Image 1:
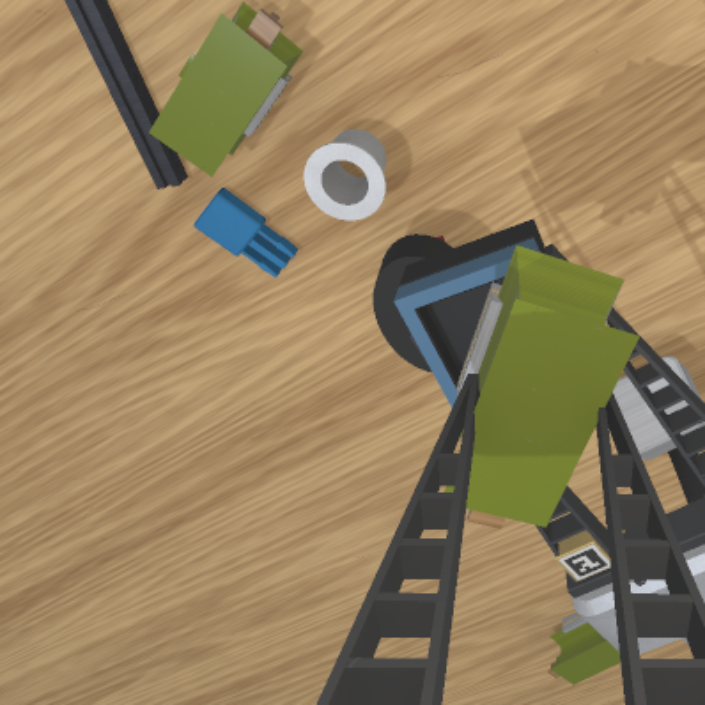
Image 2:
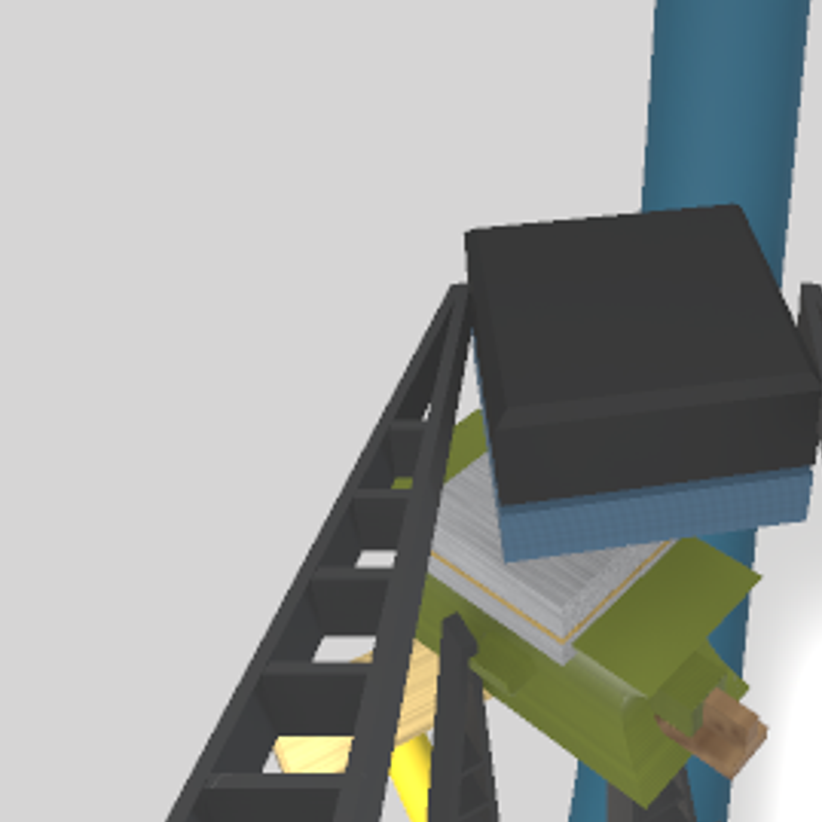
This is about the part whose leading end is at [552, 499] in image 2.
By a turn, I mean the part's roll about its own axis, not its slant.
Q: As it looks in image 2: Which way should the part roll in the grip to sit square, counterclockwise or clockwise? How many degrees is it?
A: Clockwise, 19 degrees
